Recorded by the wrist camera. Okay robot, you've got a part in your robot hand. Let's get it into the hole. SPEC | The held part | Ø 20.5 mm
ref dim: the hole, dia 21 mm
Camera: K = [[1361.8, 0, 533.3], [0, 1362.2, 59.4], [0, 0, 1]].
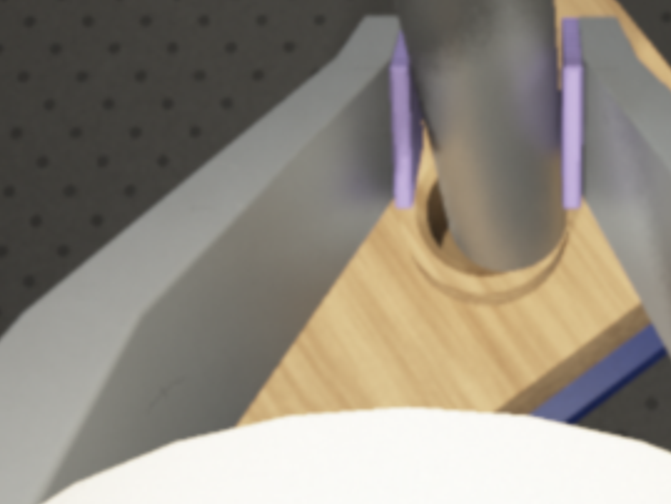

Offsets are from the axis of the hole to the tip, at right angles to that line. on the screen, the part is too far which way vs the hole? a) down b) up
a

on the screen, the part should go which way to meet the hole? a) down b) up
b

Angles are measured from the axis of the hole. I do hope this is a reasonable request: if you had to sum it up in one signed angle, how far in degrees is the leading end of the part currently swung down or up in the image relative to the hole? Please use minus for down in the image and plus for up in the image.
-11°

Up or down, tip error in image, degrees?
Down 11°

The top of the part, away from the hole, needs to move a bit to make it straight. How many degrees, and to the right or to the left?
3° to the right

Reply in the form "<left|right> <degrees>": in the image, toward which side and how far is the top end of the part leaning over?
left 3

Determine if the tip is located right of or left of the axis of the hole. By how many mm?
4 mm right

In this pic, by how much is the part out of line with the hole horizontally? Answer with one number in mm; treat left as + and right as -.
-4 mm

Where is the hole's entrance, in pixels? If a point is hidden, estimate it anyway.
[484, 207]

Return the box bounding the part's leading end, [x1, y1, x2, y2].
[449, 162, 568, 271]

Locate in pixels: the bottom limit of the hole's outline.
[484, 266]

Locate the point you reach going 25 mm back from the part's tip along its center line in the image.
[498, 150]

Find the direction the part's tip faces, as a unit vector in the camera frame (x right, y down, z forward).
[0.05, 0.51, 0.86]

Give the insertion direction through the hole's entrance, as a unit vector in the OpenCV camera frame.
[0.00, 0.33, 0.94]

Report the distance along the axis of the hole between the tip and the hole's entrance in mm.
Unclear when looking along the axis: roughly 0 to 23 mm. A look from the side would help.

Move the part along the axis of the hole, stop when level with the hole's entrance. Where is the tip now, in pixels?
[508, 220]

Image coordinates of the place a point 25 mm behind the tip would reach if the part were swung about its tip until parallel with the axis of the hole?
[505, 180]
